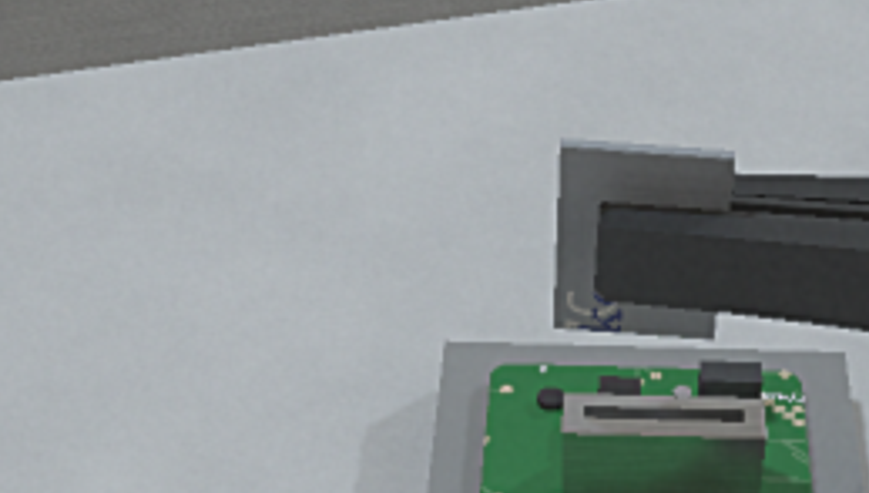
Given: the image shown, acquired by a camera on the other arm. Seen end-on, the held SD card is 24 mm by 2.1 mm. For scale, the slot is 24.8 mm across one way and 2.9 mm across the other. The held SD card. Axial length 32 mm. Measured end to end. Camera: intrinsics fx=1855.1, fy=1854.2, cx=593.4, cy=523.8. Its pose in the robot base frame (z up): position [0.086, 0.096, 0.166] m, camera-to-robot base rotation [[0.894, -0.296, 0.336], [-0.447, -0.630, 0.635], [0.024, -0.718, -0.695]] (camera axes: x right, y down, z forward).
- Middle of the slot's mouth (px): [664, 414]
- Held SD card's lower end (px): [633, 330]
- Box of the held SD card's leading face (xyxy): [552, 320, 714, 341]
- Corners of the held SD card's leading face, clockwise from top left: [553, 320], [714, 332], [714, 341], [552, 329]
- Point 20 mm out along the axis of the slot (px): [671, 310]
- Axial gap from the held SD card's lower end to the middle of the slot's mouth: 14.9 mm
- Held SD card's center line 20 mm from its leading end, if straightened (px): [639, 218]
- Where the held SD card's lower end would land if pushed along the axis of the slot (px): [630, 406]
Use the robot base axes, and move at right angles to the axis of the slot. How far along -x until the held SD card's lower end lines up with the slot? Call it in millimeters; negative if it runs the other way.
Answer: -4.0
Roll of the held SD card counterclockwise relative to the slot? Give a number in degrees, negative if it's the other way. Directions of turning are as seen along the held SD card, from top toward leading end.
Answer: -3
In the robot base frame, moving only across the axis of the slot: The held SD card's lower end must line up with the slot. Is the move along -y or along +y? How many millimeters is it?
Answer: -y, 3.7 mm
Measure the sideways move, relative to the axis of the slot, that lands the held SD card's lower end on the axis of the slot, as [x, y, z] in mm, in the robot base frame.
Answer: [4.0, -3.7, 0.0]
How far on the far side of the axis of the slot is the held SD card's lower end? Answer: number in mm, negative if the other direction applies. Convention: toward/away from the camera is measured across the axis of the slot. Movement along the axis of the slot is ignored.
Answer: 1.2
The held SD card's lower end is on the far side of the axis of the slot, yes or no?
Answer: Yes
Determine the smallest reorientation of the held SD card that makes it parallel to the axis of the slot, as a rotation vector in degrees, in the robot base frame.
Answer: [-1, -1, 0]
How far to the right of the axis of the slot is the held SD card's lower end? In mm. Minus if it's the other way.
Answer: -5.3
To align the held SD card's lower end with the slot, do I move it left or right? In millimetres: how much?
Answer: Right, 5.3 mm
